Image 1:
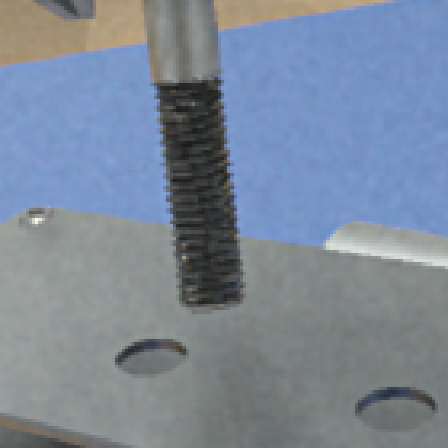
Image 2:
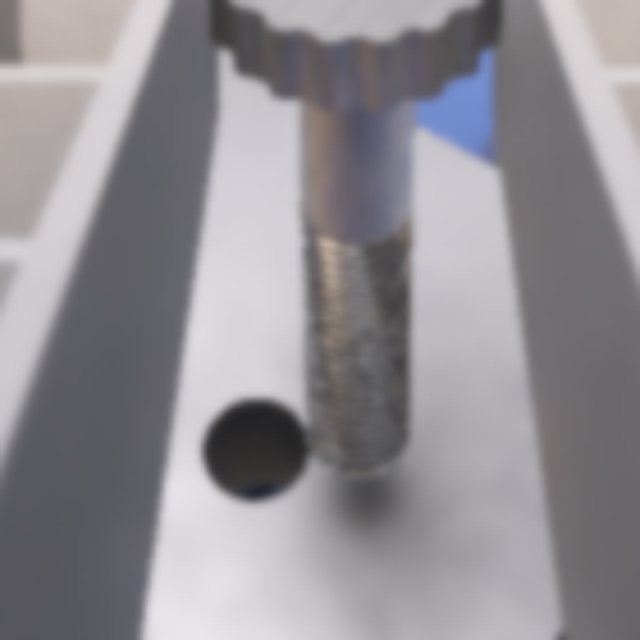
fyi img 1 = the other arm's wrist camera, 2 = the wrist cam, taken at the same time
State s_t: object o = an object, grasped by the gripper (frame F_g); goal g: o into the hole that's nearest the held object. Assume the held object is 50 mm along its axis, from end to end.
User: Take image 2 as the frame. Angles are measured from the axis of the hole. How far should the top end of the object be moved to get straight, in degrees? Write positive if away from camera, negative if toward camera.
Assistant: -12°
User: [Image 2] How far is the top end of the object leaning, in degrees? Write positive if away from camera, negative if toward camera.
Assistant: +12°
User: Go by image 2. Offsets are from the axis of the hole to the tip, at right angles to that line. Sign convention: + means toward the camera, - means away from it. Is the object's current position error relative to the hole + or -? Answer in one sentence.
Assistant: The error is +.
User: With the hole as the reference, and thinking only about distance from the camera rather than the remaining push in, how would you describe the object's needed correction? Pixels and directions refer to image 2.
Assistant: Further from the camera
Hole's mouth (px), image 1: (151, 356)
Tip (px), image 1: (212, 302)
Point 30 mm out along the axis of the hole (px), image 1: (115, 121)
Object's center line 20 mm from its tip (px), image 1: (192, 129)
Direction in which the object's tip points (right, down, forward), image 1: [0.13, 0.95, 0.30]
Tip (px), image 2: (357, 435)
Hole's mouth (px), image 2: (255, 448)
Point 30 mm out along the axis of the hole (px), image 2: (237, 259)
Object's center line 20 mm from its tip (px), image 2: (357, 256)
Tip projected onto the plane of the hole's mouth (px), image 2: (358, 479)
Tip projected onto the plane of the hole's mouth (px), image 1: (219, 359)
